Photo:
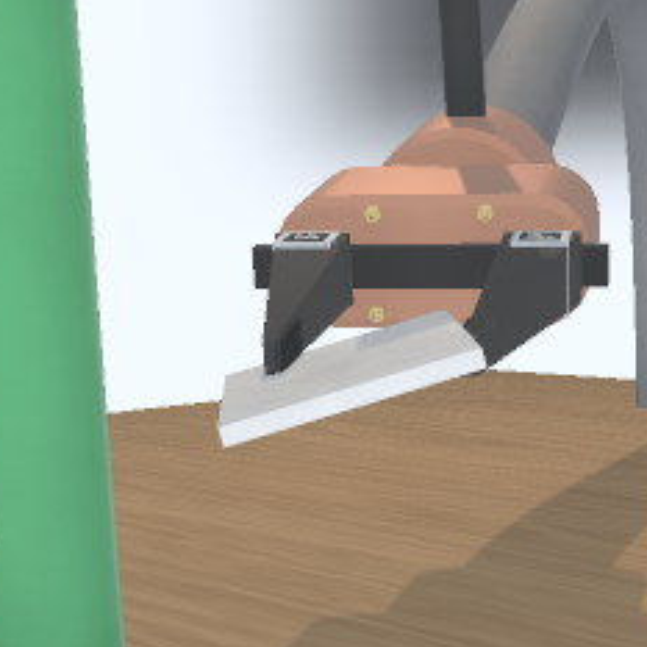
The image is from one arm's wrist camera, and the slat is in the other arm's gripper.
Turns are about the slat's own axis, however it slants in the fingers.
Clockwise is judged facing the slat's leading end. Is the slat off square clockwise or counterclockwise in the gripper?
counterclockwise

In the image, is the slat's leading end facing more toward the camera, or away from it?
toward

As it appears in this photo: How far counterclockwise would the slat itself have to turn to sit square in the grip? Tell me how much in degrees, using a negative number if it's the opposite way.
-15

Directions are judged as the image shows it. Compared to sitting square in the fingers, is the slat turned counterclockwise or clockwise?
counterclockwise
